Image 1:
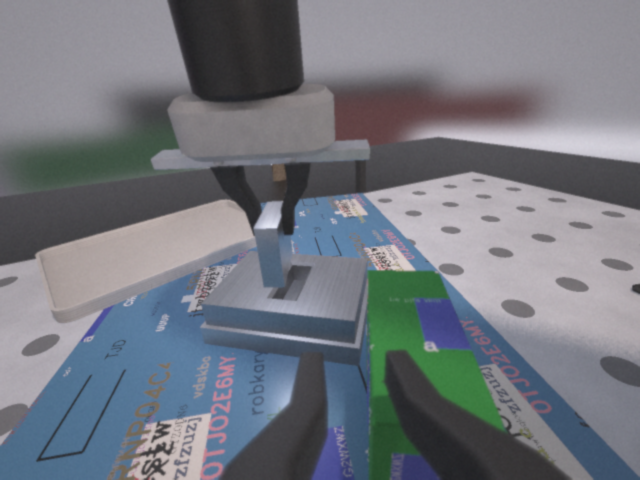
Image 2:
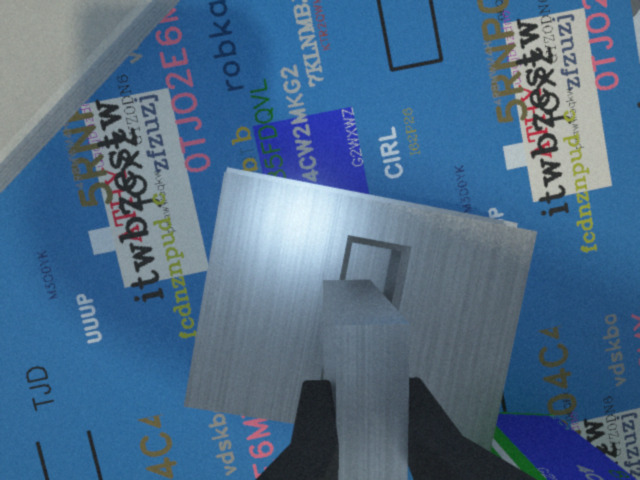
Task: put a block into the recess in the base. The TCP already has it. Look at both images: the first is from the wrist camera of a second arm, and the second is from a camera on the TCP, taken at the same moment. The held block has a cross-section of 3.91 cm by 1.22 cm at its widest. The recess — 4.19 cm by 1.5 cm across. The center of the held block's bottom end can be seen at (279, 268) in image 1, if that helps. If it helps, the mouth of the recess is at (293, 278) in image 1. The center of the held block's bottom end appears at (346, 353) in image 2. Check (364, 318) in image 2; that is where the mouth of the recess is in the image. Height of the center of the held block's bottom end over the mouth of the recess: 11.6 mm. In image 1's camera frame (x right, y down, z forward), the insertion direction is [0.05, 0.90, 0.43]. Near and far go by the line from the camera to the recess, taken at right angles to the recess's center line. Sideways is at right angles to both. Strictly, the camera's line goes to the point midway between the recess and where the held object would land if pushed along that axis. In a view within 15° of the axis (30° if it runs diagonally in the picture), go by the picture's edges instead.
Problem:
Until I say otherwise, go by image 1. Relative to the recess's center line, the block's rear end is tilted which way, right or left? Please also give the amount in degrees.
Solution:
0°
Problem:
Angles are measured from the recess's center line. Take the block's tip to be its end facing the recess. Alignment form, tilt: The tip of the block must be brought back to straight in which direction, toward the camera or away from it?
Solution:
The tip must be brought back 2° toward the camera.
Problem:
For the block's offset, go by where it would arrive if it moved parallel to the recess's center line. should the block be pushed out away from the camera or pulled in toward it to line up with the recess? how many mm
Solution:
pushed out away from the camera, 5 mm
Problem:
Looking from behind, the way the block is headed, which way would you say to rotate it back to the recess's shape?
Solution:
Clockwise.
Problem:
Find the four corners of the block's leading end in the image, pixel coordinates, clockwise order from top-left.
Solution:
(275, 253), (292, 252), (284, 287), (263, 287)
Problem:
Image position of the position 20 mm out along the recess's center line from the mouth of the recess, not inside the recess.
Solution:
(290, 252)
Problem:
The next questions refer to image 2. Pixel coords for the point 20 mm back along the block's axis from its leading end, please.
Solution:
(357, 389)
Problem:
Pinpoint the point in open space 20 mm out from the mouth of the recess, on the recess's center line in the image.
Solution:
(378, 339)
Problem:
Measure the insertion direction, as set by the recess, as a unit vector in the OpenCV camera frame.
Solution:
[-0.05, -0.06, 1.00]
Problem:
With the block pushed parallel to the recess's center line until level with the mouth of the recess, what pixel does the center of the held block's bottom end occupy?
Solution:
(341, 339)
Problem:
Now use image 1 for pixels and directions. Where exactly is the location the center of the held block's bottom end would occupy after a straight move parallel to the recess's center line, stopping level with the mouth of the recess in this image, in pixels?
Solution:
(281, 284)
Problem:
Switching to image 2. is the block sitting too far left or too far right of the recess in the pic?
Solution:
too far left
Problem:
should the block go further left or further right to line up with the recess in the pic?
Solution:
further right
